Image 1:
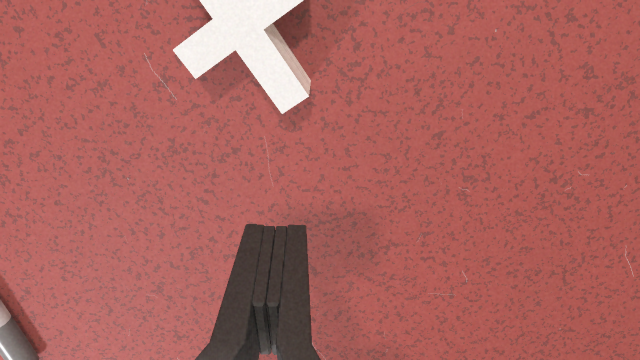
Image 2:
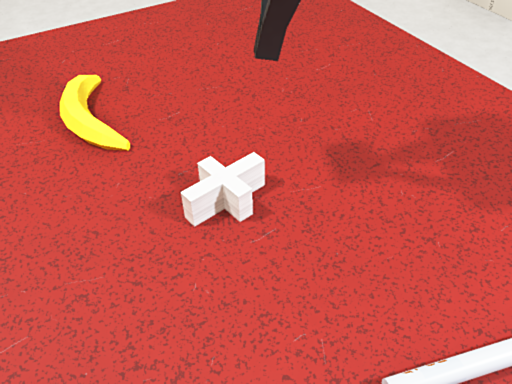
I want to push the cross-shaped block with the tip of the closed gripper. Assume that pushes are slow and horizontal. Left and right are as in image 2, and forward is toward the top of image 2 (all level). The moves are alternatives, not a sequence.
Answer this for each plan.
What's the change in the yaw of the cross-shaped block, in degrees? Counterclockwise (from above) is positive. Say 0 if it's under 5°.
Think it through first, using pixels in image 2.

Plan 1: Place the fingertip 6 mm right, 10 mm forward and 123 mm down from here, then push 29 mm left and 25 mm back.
Center of mass: [225, 188]
Path: [273, 168] to [242, 186]
Looking along the push, its line passes 1 mm right of the center of mass.
That leaves almost no lever to turn it.
Answer: 0

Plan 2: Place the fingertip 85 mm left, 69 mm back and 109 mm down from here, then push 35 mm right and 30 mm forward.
Center of mass: [225, 188]
Path: [164, 219] to [208, 194]
The line of the push goes through the center of mass.
That leaves almost no lever to turn it.
Answer: 0

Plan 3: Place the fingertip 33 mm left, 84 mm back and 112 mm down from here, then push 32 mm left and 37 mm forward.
Center of mass: [225, 188]
Path: [227, 233] to [192, 202]
Looking along the push, its line passes 32 mm left of the center of mass.
Pushing on the left turns it clockwise.
Answer: -24

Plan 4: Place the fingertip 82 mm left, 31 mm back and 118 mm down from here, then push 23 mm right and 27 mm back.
Center of mass: [225, 188]
Path: [175, 195] to [199, 216]
Looking along the push, its line passes 35 mm right of the center of mass.
Pushing on the right turns it counterclockwise.
Answer: 37

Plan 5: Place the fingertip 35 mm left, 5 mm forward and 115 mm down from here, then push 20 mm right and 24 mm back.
Center of mass: [225, 188]
Path: [229, 165] to [250, 182]
Looking along the push, its line passes 24 mm left of the center of mass.
Pushing on the left turns it clockwise.
Answer: -32

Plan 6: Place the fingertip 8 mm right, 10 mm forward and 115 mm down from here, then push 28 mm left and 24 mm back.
Center of mass: [225, 188]
Path: [275, 161] to [245, 178]
Looking along the push, its line passes 1 mm left of the center of mass.
That leaves almost no lever to turn it.
Answer: 0
